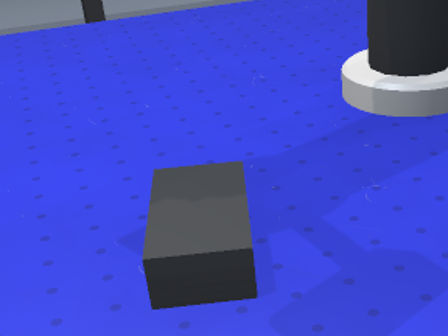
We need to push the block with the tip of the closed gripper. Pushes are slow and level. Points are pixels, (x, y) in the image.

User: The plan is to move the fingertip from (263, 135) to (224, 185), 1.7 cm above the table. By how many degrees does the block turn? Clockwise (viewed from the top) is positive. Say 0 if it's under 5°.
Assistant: 0

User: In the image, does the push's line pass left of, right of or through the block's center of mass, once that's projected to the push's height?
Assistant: Through it

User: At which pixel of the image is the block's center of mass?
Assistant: (201, 228)

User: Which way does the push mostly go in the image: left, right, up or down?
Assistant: down
